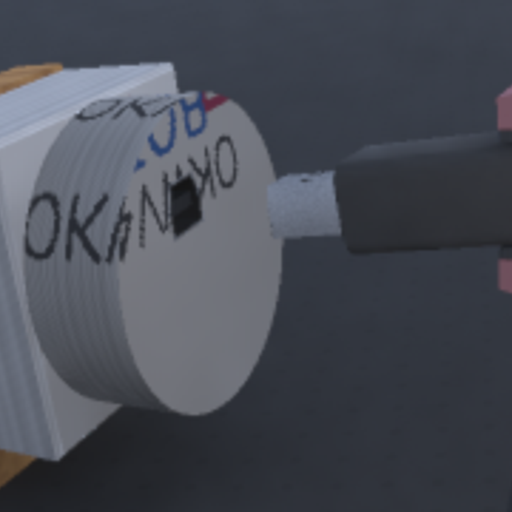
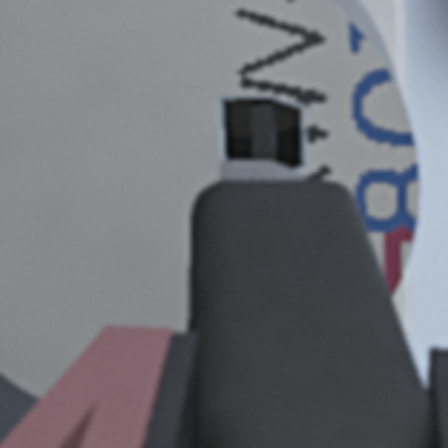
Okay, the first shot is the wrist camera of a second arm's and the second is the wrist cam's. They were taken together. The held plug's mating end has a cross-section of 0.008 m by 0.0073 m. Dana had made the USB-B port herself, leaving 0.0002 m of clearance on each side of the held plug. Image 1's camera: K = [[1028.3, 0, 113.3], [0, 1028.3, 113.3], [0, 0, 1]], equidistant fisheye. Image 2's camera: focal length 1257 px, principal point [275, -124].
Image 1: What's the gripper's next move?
Swing the held plug's back end 5° toward the bottom of the picture, pivoting on its tip. Turn it 5° anticlockwise, as seen from its back end. Then slide it straight in.
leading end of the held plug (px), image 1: [279, 205]
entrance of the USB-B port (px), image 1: [184, 204]
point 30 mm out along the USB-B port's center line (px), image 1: [374, 206]
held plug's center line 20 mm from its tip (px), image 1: [412, 194]
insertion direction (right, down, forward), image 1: [-0.82, 0.03, 0.58]
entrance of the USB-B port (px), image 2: [263, 138]
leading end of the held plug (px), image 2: [260, 205]
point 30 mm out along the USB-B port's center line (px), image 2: [257, 284]
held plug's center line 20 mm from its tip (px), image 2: [281, 322]
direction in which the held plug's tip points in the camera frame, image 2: [-0.08, -0.15, 0.99]
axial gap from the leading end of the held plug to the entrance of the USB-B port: 15.7 mm
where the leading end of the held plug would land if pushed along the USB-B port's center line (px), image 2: [263, 138]
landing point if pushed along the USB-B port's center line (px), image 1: [184, 204]

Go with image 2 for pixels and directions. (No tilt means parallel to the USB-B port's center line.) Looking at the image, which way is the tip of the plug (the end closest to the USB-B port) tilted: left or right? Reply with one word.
left

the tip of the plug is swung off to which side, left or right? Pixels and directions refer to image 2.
left

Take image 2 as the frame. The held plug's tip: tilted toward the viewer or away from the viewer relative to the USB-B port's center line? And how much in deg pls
away, 1°

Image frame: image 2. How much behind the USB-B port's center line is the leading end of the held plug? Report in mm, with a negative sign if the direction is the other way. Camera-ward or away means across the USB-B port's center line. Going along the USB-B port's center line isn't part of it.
0.0
